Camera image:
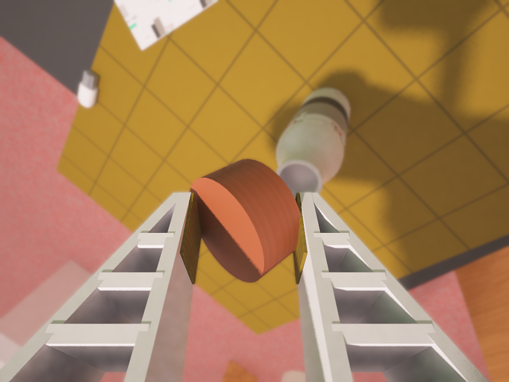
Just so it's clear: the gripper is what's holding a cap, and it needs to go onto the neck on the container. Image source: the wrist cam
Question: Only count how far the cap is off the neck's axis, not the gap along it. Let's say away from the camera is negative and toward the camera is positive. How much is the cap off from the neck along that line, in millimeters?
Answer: +24.6 mm
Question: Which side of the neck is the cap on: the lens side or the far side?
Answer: the lens side
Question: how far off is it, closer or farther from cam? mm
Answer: closer, 24.6 mm
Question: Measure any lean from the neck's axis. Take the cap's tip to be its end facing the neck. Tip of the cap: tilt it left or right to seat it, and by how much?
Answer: Left by 26.1°
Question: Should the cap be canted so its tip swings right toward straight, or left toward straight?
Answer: Left
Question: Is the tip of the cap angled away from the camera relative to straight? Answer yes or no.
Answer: no
